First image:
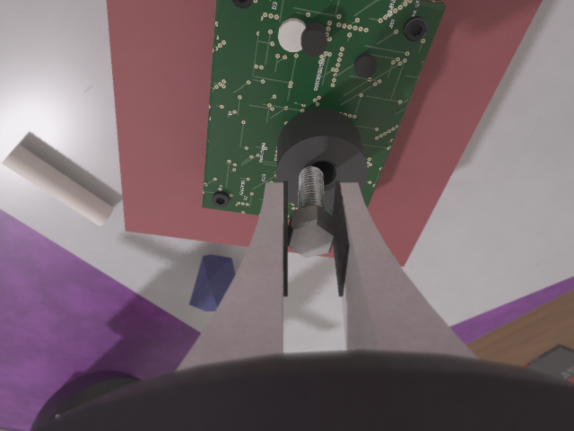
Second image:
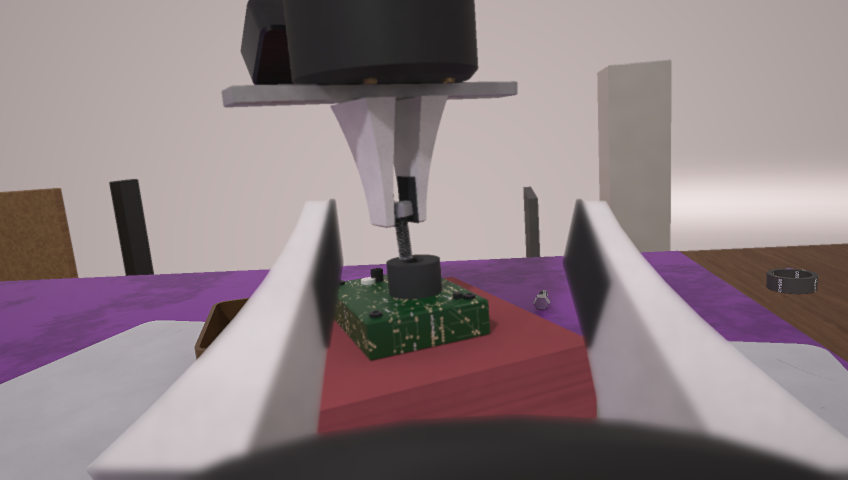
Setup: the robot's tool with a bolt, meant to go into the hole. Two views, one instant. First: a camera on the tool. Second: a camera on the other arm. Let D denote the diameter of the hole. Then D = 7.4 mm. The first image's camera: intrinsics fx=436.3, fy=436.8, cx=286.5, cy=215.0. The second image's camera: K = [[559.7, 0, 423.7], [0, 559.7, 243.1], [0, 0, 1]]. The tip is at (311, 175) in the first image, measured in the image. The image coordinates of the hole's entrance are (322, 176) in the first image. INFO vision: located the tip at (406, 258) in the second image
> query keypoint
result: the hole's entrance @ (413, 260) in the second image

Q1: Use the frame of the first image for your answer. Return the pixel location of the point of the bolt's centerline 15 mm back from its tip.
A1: (311, 214)

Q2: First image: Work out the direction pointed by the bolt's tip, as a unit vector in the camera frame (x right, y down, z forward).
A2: [0.04, -0.63, 0.77]

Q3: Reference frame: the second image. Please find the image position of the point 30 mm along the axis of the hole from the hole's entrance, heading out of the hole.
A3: (407, 188)

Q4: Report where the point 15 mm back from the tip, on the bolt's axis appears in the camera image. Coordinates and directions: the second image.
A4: (401, 222)

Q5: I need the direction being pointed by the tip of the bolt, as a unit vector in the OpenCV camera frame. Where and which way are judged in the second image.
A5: [0.12, 0.97, 0.19]

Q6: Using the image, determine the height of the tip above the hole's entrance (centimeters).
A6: 0.12

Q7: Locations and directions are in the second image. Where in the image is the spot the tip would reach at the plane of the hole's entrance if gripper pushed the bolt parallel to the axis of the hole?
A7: (406, 261)

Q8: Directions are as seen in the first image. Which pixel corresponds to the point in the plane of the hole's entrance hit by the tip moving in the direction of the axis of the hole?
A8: (310, 173)

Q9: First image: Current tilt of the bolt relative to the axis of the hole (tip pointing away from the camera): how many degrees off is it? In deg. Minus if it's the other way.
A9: 2

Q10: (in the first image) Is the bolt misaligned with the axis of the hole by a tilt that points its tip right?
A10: Yes

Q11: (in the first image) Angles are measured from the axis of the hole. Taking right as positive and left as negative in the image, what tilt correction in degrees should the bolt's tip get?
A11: -2°

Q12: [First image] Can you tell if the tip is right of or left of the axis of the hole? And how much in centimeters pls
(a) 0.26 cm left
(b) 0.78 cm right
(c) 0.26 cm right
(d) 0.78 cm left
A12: a

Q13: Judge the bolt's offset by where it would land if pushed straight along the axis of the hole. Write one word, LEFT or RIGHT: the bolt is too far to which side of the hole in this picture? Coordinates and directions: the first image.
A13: LEFT

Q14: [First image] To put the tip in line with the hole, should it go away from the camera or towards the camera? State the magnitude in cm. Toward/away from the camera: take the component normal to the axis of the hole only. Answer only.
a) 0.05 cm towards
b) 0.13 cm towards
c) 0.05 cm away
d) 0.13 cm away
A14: d

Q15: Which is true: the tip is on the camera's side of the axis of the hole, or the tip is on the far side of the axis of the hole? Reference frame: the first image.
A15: Camera's side

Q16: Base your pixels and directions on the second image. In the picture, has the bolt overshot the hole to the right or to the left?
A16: It has overshot to the left.

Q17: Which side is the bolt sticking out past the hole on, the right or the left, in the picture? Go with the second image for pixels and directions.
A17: left

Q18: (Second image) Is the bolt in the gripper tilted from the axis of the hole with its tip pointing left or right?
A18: Right

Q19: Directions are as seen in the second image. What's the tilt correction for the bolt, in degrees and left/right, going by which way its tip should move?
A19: 3° left
